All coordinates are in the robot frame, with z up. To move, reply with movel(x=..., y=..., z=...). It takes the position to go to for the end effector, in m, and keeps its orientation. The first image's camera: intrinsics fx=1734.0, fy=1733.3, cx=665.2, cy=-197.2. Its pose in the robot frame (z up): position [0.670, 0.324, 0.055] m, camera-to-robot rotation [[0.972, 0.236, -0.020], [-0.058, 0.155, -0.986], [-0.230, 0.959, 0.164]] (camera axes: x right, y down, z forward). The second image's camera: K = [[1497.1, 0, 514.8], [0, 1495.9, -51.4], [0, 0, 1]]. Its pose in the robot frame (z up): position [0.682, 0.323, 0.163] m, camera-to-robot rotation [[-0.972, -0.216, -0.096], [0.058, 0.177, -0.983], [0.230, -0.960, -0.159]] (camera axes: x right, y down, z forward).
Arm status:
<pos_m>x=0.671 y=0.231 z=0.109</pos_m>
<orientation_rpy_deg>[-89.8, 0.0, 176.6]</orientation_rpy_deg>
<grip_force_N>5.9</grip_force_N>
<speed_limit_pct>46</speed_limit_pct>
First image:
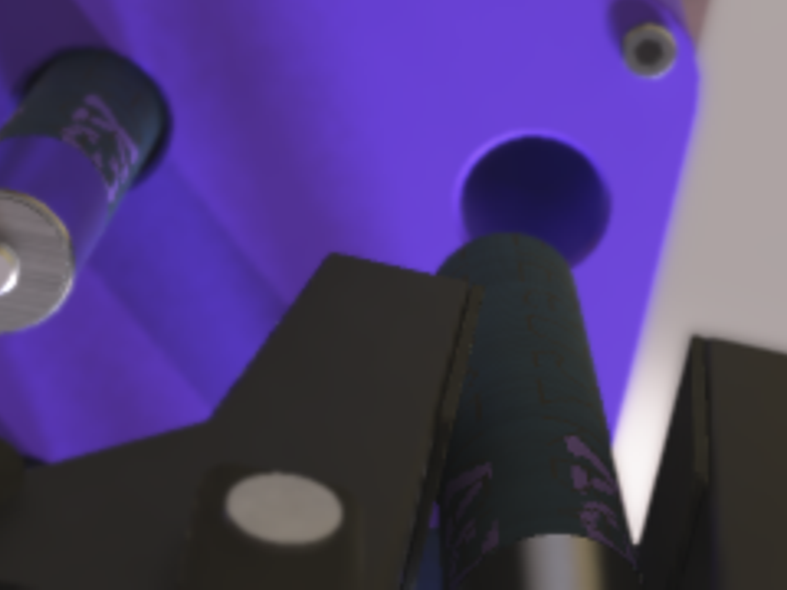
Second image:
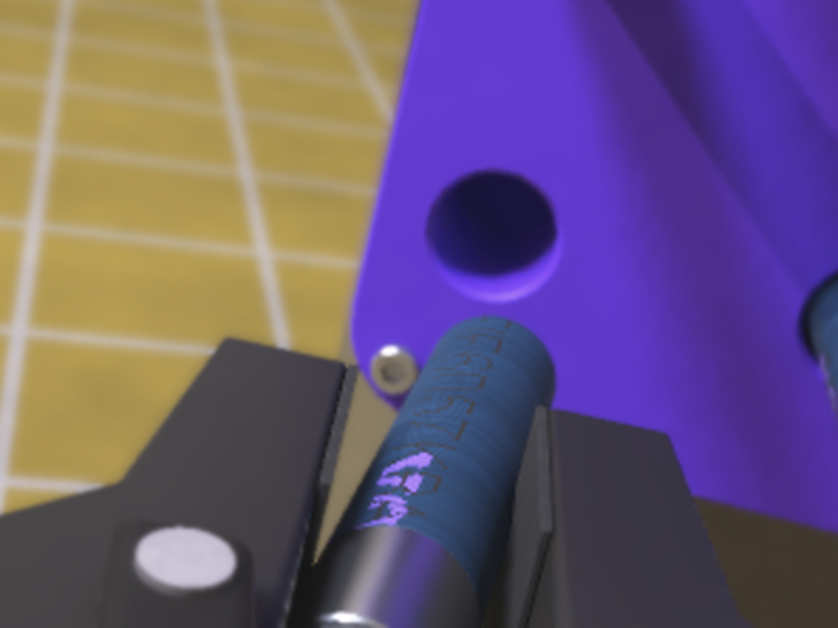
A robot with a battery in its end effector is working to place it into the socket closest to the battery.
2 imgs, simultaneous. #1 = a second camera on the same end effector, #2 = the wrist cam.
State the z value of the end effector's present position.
0.109
